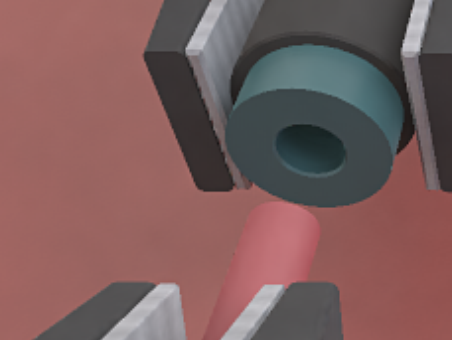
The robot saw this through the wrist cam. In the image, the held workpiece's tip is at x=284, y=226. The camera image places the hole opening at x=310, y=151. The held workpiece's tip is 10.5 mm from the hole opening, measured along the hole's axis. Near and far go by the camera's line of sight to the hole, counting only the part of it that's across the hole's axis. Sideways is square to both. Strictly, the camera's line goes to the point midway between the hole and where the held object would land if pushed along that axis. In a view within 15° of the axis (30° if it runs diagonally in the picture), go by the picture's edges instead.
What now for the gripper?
It's lined up and straight, so push it straight in.
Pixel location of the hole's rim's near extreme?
x=317, y=128
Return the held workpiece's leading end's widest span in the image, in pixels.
74 px
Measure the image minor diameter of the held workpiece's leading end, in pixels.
45 px
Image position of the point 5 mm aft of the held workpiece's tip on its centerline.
x=270, y=266
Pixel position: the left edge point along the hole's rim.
x=275, y=141
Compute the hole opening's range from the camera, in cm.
10.8 cm
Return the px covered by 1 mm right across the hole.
10.2
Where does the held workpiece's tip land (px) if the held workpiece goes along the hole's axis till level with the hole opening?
x=309, y=150
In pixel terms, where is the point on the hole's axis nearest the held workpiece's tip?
x=284, y=226
